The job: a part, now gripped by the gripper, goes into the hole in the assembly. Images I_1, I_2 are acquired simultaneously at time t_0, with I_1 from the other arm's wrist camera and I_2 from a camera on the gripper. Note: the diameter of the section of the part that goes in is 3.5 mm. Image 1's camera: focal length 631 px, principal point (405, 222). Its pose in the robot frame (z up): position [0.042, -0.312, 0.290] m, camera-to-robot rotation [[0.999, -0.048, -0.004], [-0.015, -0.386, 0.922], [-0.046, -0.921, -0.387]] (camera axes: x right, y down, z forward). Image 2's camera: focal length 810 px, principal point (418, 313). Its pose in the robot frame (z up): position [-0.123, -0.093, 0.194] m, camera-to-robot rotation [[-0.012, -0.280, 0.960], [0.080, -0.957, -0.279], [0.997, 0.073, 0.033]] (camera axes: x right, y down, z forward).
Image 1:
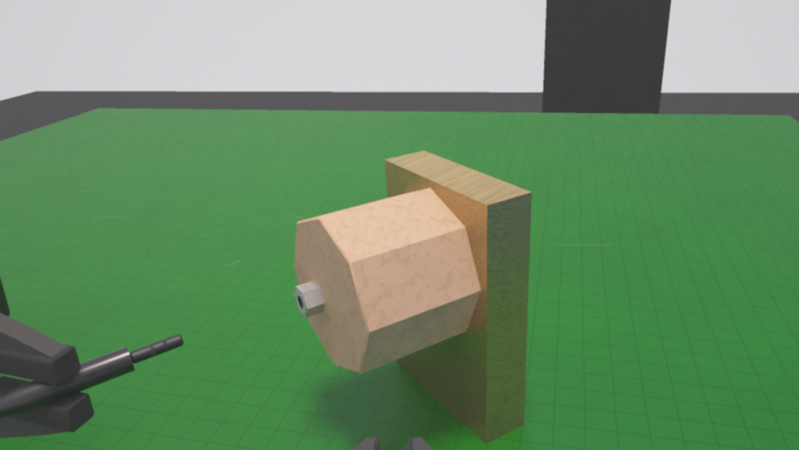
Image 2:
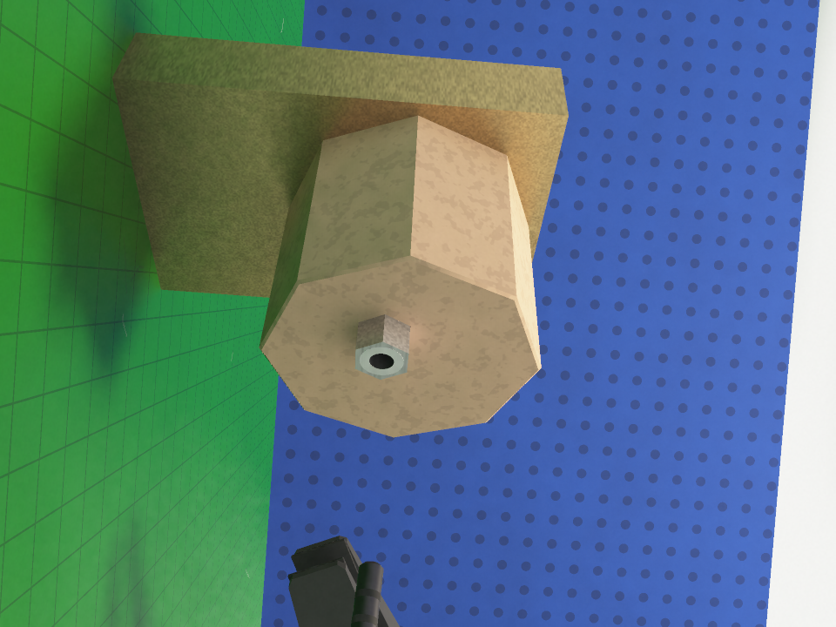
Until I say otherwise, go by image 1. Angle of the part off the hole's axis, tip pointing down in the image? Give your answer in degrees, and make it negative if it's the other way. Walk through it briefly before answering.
Tip at (182, 339)
30 mm back along its center line: (66, 382)
If it were straight, that would be at (65, 377)
The difference has a component of 5.3 px down in the image
At about 3.86 px/mm, that's 5.3 / 3.86 = 1.4 mm
Its tail end leans asin(1.4 / 30) = 3° that way, so its tip points up in the image
So: -3

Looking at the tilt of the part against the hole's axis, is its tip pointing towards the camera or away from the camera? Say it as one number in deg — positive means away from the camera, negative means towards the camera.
-1

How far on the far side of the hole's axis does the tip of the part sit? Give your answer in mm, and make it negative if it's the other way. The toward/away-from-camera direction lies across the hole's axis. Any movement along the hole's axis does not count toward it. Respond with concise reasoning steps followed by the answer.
Image 1: tip at (182, 339), hole at (300, 302)
Image 2: tip at (371, 564), hole at (381, 361)
Let g be the gap along the axis, d the offset away from image 1's camera, and s the offset downward in image 1
s ≈ -0.5 mm
In image 1 it looks 34.4 mm out along the axis: 0.95 g + 0.3 d = 34.4
In image 2 it looks 28.6 mm out along the axis: 0.78 g - 0.54 d + 0.32 s = 28.6
Solving: g = 36.4 mm, d = -0.7 mm
So: -0.7
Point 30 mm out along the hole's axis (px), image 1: (204, 333)
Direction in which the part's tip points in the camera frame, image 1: [0.84, -0.29, 0.46]
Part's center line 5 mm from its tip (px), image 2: (367, 599)
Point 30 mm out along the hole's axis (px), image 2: (368, 521)
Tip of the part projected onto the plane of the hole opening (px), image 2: (386, 363)
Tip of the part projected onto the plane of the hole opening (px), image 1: (300, 300)

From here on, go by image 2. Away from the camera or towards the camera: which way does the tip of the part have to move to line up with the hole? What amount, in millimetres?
0.6 mm towards

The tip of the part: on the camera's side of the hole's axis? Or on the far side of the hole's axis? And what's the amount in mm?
0.6 mm to the far side
